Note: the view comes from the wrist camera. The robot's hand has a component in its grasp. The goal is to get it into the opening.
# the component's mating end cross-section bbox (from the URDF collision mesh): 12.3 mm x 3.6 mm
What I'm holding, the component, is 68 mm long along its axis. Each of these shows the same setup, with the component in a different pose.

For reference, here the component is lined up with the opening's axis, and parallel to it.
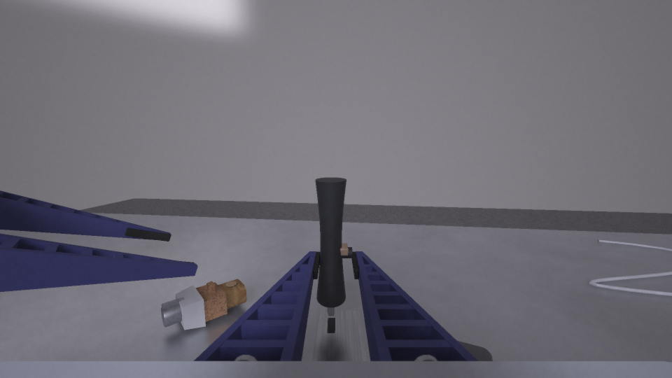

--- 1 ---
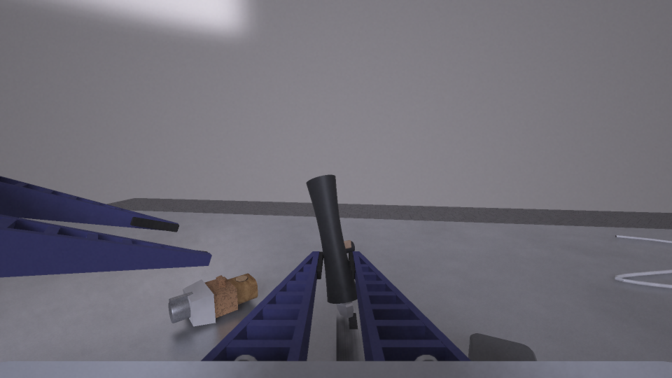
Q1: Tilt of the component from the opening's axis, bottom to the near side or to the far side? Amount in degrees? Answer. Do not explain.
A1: near side, 18 degrees
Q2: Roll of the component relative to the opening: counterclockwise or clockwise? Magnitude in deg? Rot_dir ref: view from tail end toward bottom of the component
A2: counterclockwise, 24 degrees
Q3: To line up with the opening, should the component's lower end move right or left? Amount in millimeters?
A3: right, 3.1 mm
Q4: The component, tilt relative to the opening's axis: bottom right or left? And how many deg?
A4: right, 12 degrees
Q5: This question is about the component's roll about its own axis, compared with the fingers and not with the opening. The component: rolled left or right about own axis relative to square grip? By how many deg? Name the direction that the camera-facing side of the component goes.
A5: right, 22 degrees
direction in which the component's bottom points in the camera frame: [0.19, 0.97, -0.17]
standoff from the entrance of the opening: 2.7 mm

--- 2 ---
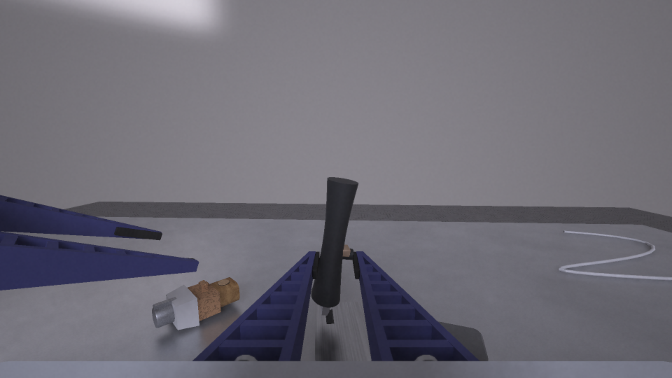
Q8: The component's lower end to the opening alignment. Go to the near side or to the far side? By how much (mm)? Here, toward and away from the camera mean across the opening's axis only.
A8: far side, 4.2 mm
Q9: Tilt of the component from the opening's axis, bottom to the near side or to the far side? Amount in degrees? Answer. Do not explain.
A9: far side, 1 degree
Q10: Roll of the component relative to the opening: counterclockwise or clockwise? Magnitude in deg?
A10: counterclockwise, 4 degrees
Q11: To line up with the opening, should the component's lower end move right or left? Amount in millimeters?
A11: right, 3.2 mm
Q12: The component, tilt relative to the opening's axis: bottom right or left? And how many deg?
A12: left, 8 degrees
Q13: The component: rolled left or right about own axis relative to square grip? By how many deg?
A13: right, 9 degrees
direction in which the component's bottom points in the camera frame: [-0.14, 0.98, 0.15]
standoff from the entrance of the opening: 6.5 mm

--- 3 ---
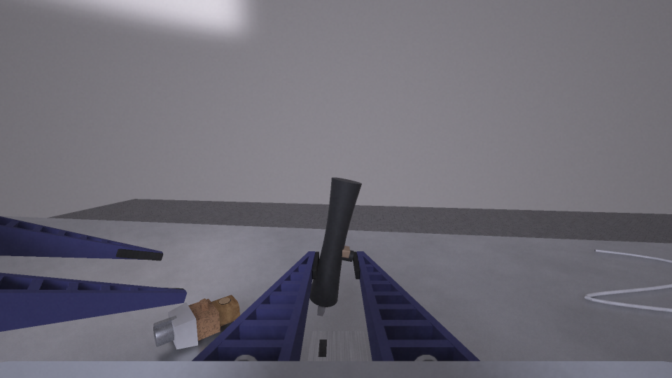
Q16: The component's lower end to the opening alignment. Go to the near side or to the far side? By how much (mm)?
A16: near side, 1.1 mm
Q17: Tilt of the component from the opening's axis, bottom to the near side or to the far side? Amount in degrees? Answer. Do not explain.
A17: near side, 2 degrees
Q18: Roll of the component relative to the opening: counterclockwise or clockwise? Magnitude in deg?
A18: 0 degrees
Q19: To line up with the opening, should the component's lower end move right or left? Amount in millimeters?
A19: right, 1.1 mm
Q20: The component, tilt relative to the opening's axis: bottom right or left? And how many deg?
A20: left, 11 degrees
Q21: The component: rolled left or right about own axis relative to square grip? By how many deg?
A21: 0 degrees
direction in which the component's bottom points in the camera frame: [-0.19, 0.98, 0.10]
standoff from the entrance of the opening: 20.1 mm

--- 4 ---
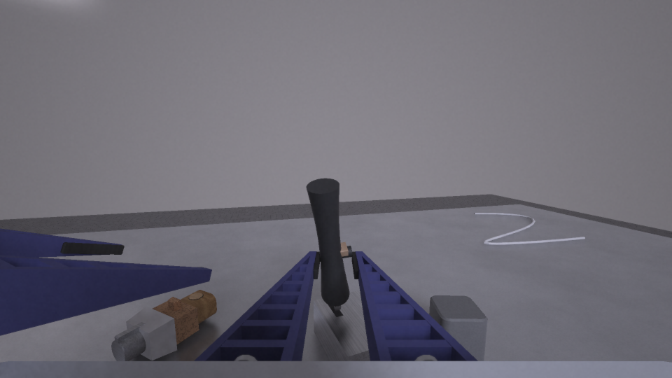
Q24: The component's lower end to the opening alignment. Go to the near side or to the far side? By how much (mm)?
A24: near side, 1.5 mm
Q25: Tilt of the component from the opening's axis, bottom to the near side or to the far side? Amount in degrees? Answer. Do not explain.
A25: far side, 12 degrees
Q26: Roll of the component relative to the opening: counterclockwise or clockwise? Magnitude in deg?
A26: clockwise, 16 degrees
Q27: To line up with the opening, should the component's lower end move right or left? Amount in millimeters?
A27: left, 0.7 mm
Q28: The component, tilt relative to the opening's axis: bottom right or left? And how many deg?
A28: right, 5 degrees
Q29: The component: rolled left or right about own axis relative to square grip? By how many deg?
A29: right, 8 degrees
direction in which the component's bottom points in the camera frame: [0.09, 0.93, 0.35]
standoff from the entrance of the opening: 2.5 mm

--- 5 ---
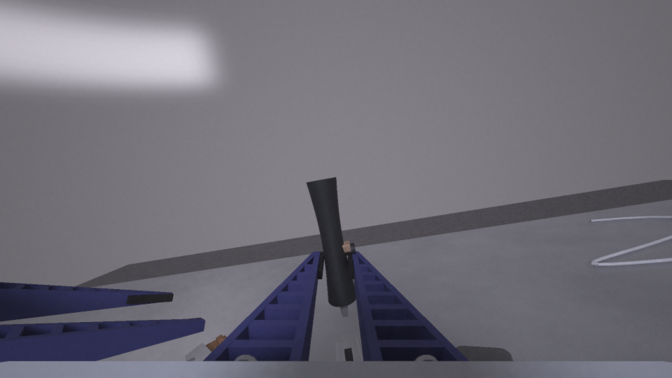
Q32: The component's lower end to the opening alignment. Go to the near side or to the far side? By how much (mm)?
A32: far side, 0.5 mm
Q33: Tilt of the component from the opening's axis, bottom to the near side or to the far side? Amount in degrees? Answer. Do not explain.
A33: 0 degrees
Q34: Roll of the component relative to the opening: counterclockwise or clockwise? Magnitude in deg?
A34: clockwise, 3 degrees
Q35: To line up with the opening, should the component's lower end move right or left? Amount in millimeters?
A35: left, 2.3 mm
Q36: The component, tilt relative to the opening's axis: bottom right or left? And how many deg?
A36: 0 degrees
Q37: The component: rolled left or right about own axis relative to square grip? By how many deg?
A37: 0 degrees
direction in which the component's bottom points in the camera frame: [0.18, 0.98, 0.05]
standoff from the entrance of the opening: 23.2 mm

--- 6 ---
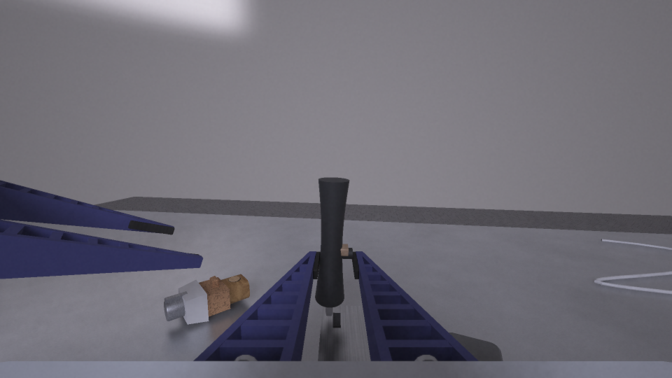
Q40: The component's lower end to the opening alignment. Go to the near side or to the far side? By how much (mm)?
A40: near side, 1.1 mm
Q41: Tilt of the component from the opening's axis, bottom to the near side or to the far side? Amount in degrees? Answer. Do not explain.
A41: 0 degrees
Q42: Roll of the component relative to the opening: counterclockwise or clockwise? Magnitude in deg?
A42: 0 degrees
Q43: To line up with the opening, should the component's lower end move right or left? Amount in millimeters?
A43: right, 3.9 mm
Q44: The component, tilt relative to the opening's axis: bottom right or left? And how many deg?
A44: left, 2 degrees
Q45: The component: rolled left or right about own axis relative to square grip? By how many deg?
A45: 0 degrees
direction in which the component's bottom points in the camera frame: [-0.04, 0.99, 0.15]
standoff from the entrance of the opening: 4.5 mm

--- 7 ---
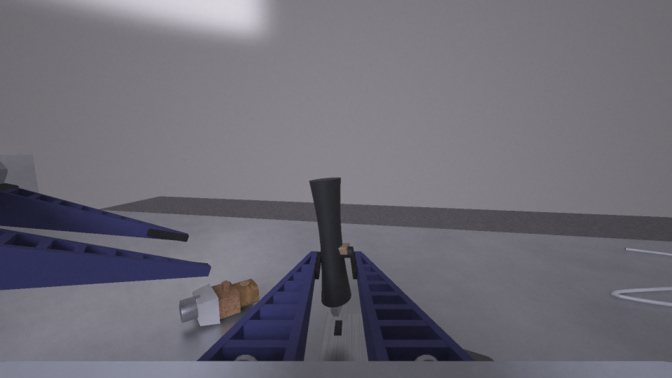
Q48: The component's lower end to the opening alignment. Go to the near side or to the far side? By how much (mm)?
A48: far side, 4.4 mm
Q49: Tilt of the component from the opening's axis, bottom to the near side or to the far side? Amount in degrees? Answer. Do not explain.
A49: near side, 3 degrees
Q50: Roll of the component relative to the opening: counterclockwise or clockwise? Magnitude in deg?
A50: clockwise, 10 degrees
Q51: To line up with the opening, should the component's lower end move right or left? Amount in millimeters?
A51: right, 0.2 mm
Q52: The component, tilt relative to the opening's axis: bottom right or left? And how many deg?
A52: right, 5 degrees
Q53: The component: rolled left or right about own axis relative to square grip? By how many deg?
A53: left, 13 degrees
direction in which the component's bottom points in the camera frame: [0.09, 0.99, 0.10]
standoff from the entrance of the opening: 12.0 mm
